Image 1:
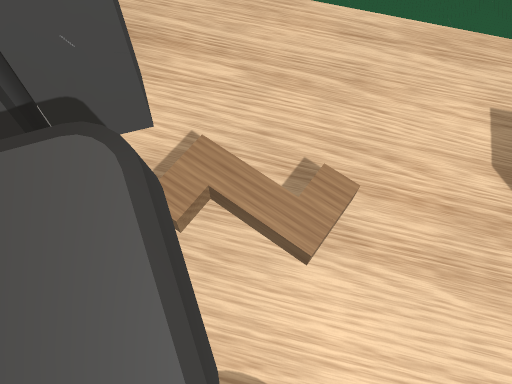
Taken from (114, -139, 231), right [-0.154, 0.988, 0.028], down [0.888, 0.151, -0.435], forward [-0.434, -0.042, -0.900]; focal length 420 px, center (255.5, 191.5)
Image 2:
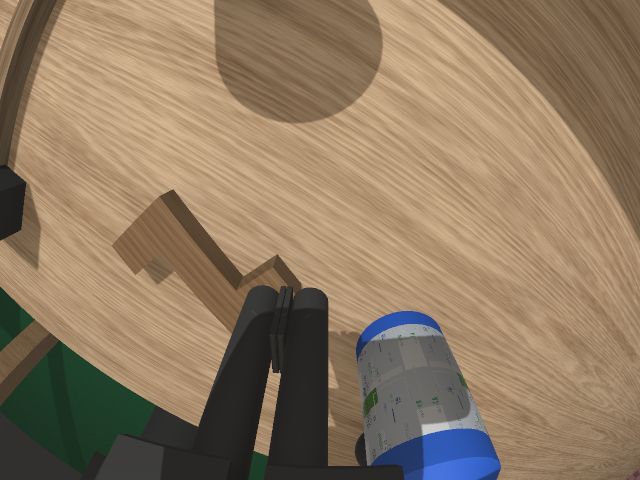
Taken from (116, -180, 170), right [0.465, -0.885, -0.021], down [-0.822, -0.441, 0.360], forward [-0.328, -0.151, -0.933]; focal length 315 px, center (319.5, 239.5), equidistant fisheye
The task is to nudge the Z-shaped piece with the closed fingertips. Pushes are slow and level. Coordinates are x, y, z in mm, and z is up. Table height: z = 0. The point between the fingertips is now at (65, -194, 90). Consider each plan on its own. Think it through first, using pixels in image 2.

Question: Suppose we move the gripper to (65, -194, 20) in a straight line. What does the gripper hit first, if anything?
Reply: Path of the gripper's tip: (287, 304) to (303, 228)
Height above the table: 90 mm to 20 mm
Nothing is in the way.
Answer: Nothing

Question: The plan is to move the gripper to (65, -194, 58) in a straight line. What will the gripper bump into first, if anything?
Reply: Path of the gripper's tip: (287, 304) to (296, 259)
Height above the table: 90 mm to 58 mm
Nothing is in the way.
Answer: Nothing

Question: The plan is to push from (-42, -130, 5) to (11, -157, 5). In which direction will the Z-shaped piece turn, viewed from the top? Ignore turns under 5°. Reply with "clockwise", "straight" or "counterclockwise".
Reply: Center of mass: (202, 265)
Path: (158, 309) to (213, 268)
Looking along the push, its line passes 6 mm right of the center of mass.
Pushing on the right turns it counterclockwise.
Answer: counterclockwise

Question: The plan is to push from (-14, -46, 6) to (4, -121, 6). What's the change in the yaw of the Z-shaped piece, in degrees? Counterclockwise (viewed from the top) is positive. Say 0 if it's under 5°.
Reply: Center of mass: (202, 265)
Path: (73, 223) to (160, 251)
The line of the push goes through the center of mass.
That leaves almost no lever to turn it.
Answer: 0

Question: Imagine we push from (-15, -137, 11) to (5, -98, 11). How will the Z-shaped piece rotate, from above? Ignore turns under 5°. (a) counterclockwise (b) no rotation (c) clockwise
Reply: Center of mass: (202, 265)
Path: (172, 289) to (128, 236)
Looking along the push, its line passes 30 mm left of the center of mass.
Pushing on the left turns it clockwise.
Answer: c

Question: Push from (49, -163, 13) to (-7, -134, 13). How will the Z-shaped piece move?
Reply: Center of mass: (202, 265)
Path: (239, 224) to (168, 279)
Looking along the push, its line passes 6 mm right of the center of mass.
Pushing on the right turns it counterclockwise.
Answer: It slides, and turns counterclockwise by about 35° (seen from above).

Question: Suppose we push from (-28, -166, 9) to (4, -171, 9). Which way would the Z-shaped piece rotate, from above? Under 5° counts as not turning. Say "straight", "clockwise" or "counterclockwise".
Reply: Center of mass: (202, 265)
Path: (206, 322) to (228, 290)
Looking along the push, its line passes 22 mm right of the center of mass.
Pushing on the right turns it counterclockwise.
Answer: counterclockwise

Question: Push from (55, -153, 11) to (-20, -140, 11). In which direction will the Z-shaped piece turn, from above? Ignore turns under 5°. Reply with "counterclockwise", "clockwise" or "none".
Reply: Center of mass: (202, 265)
Path: (229, 204) to (173, 297)
Looking along the push, its line passes 5 mm right of the center of mass.
Pushing on the right turns it counterclockwise.
Answer: counterclockwise
